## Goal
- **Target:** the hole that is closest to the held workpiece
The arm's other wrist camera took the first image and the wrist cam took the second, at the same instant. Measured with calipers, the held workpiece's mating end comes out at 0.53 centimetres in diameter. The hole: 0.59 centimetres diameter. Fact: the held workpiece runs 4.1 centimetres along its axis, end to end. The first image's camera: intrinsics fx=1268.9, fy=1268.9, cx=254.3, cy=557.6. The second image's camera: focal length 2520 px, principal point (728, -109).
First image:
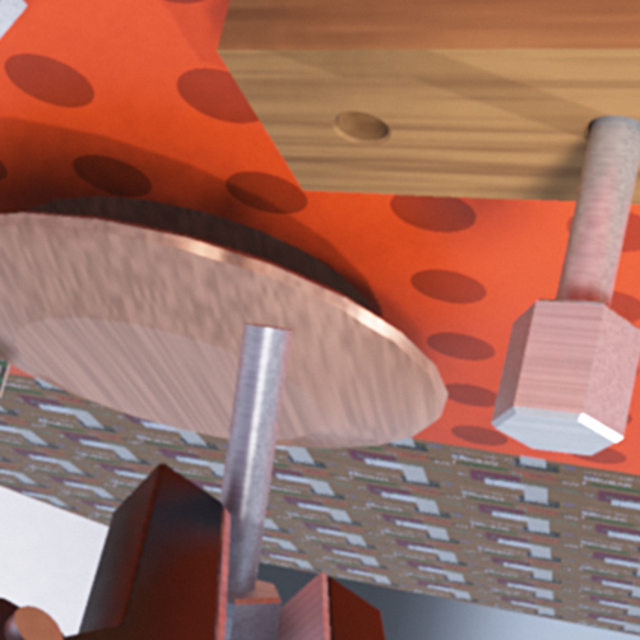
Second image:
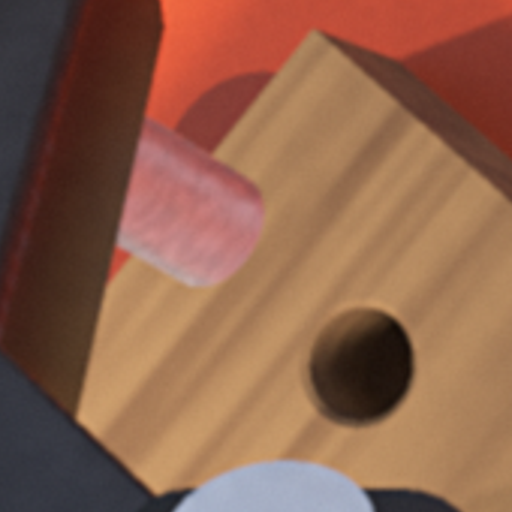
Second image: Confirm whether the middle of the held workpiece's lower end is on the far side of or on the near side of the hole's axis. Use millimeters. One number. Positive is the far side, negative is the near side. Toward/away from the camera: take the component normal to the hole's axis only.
-2
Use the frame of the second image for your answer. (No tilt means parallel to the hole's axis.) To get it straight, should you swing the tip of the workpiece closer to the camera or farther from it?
farther
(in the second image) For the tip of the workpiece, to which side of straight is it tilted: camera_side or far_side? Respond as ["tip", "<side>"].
["tip", "camera_side"]
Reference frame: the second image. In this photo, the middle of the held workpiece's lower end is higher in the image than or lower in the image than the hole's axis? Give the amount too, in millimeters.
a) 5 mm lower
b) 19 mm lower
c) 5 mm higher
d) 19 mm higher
c
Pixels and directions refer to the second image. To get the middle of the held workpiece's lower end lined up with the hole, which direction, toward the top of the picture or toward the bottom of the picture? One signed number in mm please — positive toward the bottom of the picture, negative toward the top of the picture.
+5
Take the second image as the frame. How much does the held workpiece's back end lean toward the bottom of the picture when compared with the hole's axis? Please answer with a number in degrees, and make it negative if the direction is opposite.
-16
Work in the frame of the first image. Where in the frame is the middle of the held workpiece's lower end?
(267, 326)
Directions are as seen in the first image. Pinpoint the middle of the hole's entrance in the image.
(360, 128)
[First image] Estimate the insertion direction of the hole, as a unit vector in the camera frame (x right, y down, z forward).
[0.24, -0.96, 0.17]
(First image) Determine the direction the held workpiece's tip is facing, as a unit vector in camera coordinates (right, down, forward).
[0.14, -0.96, -0.22]
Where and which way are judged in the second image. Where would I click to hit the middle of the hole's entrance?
(358, 363)
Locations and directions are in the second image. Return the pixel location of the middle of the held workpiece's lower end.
(215, 229)
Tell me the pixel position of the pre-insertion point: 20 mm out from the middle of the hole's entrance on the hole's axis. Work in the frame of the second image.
(187, 352)
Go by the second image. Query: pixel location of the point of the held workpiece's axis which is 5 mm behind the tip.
(141, 186)
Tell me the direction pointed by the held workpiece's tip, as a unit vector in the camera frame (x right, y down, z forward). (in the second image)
[0.48, 0.47, 0.74]
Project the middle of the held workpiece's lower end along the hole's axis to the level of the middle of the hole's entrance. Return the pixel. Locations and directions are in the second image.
(408, 263)
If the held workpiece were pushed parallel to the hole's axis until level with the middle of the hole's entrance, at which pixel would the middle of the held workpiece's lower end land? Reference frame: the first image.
(316, 134)
